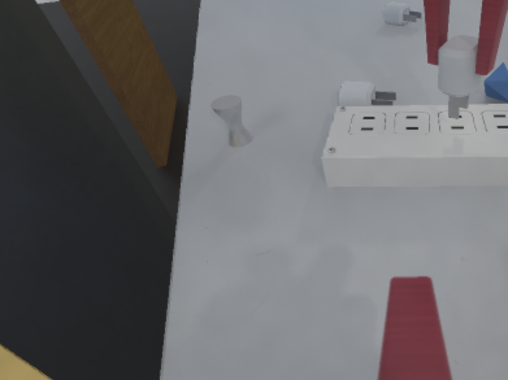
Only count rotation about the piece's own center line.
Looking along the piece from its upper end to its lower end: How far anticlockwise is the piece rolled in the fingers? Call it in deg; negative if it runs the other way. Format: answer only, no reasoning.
0
